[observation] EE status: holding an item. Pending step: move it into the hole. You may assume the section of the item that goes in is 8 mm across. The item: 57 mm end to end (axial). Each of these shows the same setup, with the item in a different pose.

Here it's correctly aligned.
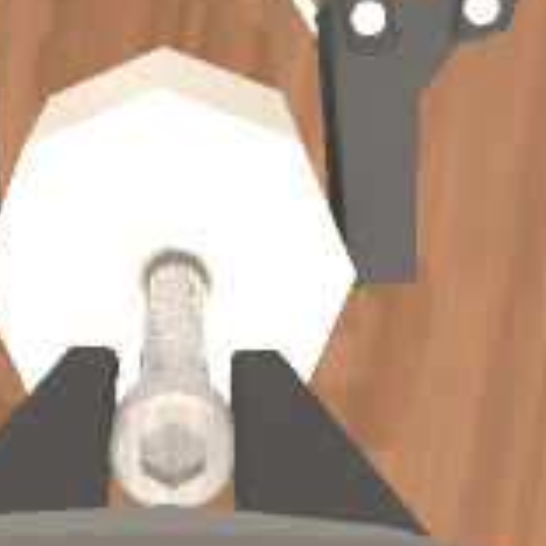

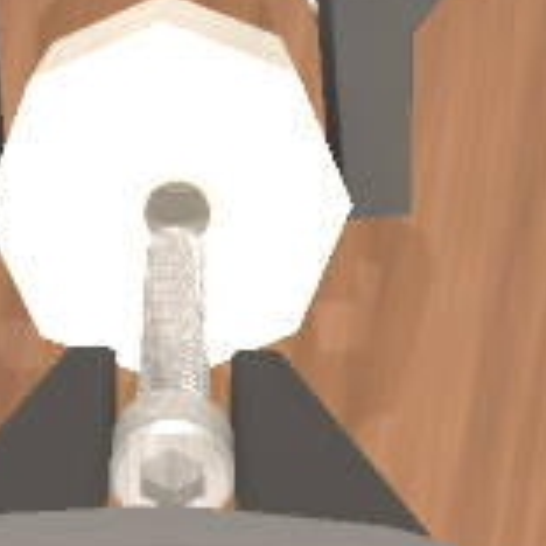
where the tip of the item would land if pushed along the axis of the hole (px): (176, 230)
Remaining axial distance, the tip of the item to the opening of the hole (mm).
Hard to tell from nearly end-on: about 0 to 18 mm. A side view would settle it.

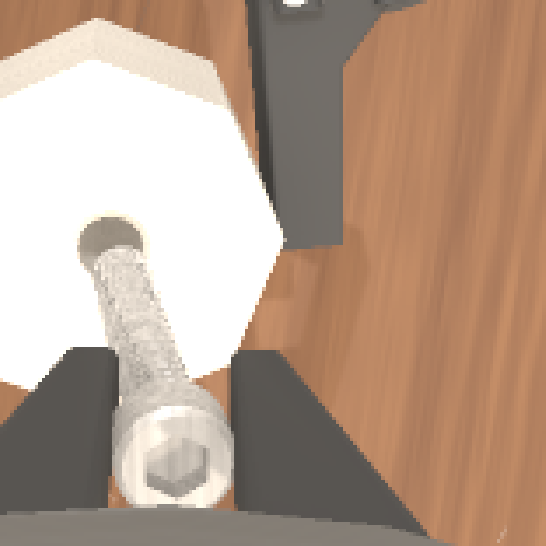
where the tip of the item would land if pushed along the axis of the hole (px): (122, 251)
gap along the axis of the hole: 10.3 mm

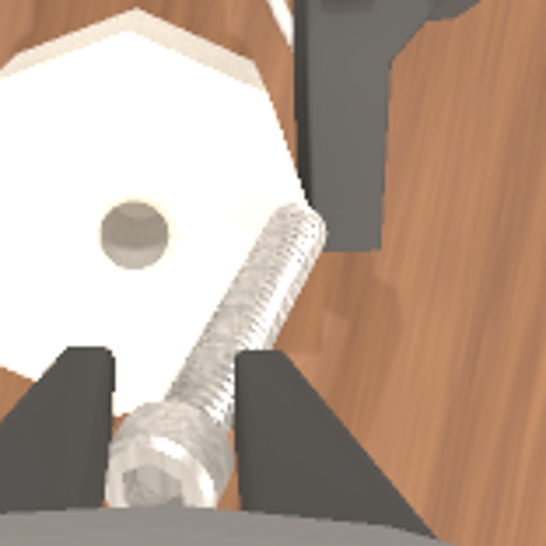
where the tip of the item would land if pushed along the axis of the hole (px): (296, 226)
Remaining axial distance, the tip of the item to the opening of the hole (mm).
Hard to tell from nearly end-on: about 0 to 8 mm. A side view would settle it.

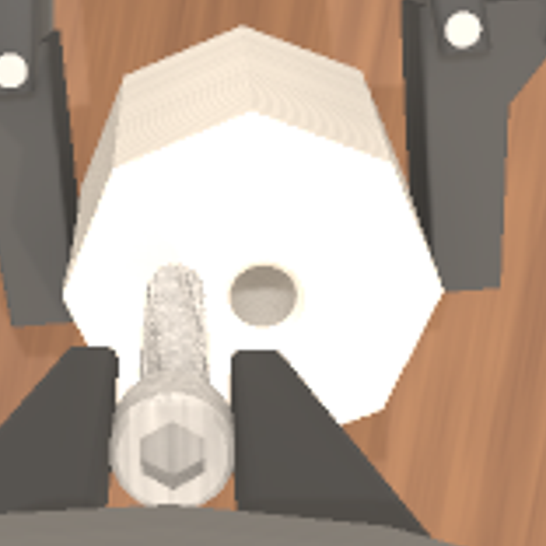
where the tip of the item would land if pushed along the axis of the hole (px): (175, 281)
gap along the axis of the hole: 3.4 mm

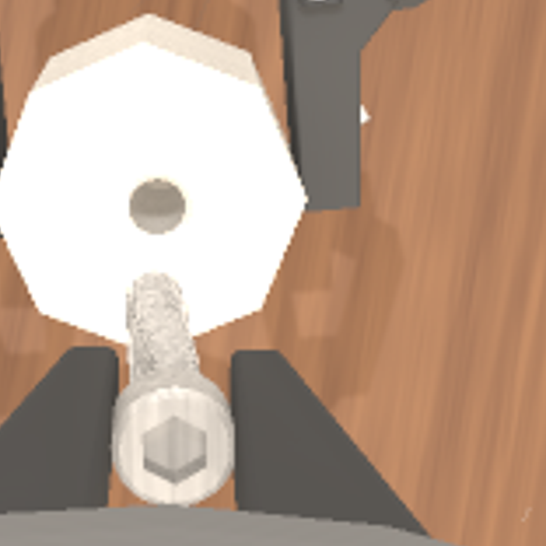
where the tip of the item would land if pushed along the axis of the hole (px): (159, 217)
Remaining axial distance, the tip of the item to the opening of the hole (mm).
Hard to tell from nearly end-on: about 27 to 54 mm. A side view would settle it.

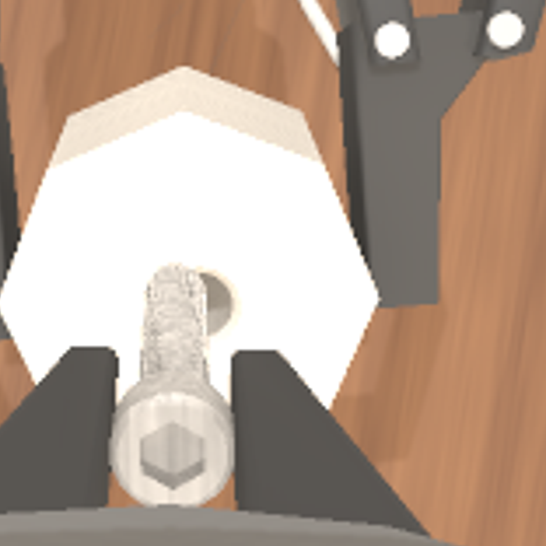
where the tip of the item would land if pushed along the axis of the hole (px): (175, 287)
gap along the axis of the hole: 1.8 mm

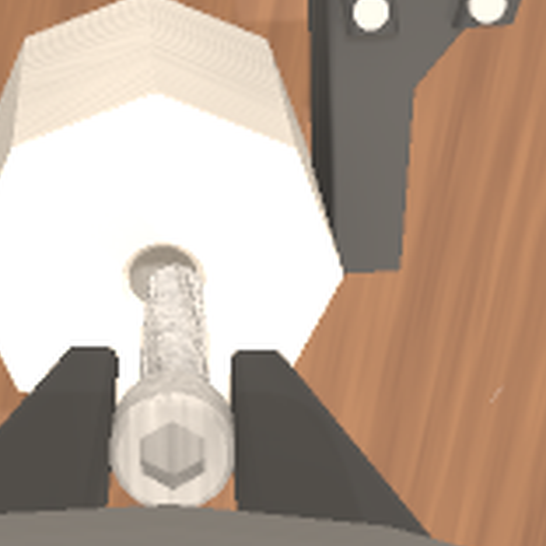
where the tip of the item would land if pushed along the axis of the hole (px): (175, 286)
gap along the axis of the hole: 1.6 mm
